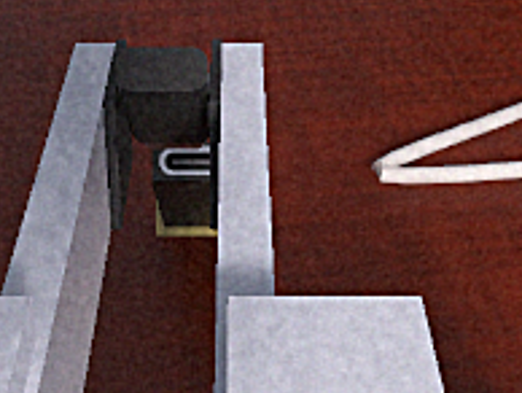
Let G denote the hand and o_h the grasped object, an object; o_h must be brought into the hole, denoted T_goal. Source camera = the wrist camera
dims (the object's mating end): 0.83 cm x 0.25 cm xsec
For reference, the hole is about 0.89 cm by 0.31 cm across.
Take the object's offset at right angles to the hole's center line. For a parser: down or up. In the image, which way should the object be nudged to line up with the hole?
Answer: up

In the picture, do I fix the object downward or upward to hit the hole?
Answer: Fix it upward in the picture.

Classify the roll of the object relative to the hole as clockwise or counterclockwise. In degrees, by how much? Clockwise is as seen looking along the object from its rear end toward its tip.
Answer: 0°
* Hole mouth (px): (191, 161)
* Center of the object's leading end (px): (174, 140)
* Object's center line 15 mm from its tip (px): (168, 106)
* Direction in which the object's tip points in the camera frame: [0.00, 0.31, 0.95]
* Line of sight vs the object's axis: 17°
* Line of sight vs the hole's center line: 16°
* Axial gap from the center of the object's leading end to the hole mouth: 30 mm
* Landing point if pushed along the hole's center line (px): (184, 193)
